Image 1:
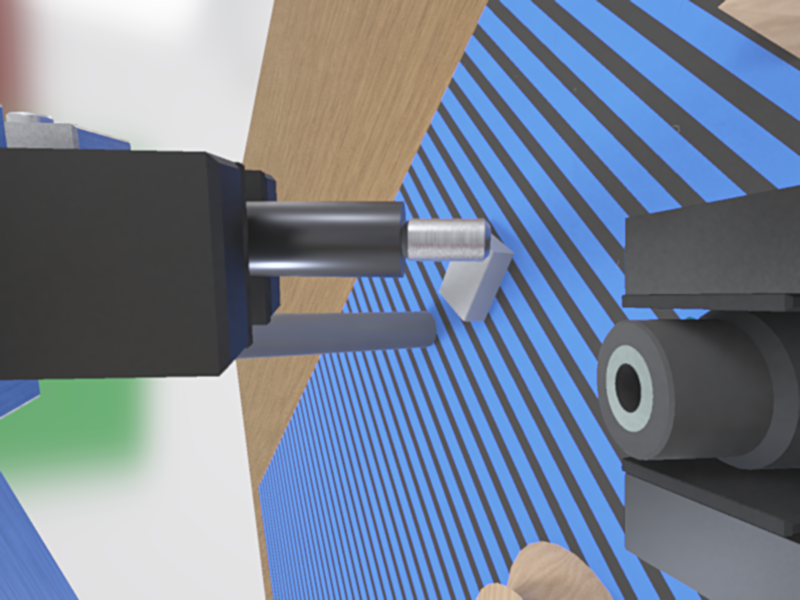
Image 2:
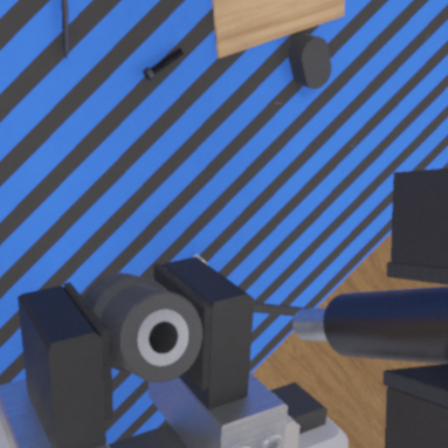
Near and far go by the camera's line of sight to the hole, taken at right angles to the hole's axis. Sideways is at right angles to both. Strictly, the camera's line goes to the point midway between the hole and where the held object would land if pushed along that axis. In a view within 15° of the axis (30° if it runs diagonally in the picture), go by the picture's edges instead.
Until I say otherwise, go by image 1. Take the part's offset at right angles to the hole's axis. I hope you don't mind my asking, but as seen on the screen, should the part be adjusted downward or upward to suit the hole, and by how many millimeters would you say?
Downward, 18.9 mm
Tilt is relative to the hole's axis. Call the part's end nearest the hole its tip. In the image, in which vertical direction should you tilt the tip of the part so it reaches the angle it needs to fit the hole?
Up
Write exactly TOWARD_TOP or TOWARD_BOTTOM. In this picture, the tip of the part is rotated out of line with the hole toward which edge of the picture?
TOWARD_BOTTOM
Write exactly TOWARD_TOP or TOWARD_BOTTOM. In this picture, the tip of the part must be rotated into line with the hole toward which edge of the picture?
TOWARD_TOP
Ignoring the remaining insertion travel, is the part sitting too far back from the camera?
Yes.
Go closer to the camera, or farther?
Closer.
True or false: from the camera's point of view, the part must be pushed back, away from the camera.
False
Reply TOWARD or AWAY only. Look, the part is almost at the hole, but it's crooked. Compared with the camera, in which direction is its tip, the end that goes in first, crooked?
TOWARD
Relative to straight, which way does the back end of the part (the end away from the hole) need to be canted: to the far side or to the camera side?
Camera side
